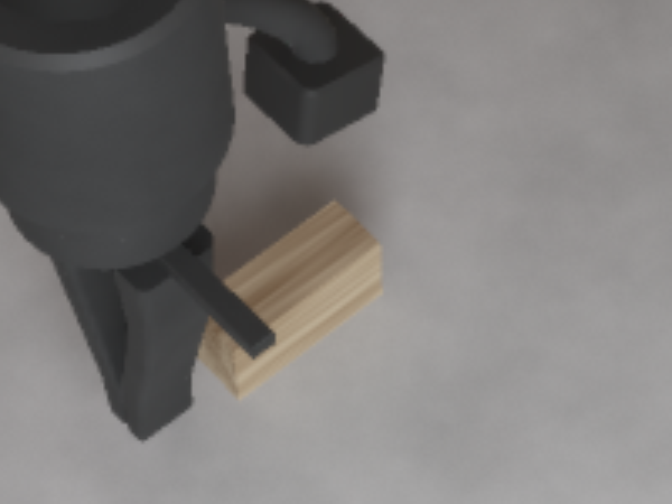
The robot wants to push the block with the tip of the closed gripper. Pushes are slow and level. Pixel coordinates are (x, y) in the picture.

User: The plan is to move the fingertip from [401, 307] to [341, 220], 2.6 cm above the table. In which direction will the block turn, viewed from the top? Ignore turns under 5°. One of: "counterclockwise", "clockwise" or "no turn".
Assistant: counterclockwise
